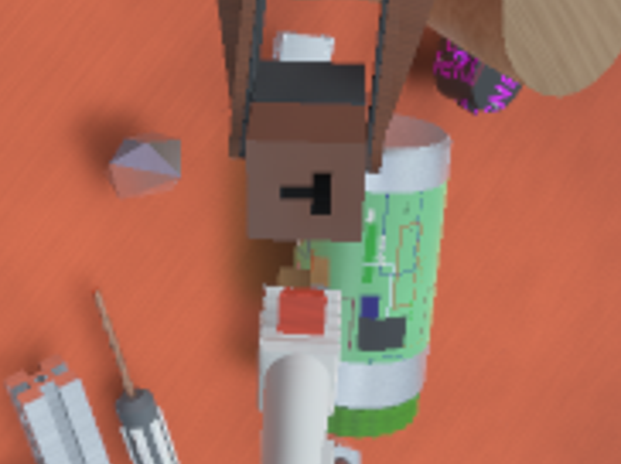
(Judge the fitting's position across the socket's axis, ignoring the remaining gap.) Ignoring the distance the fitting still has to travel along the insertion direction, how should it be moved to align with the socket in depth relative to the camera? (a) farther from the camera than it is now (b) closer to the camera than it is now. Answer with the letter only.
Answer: b

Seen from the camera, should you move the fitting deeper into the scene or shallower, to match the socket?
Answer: Shallower
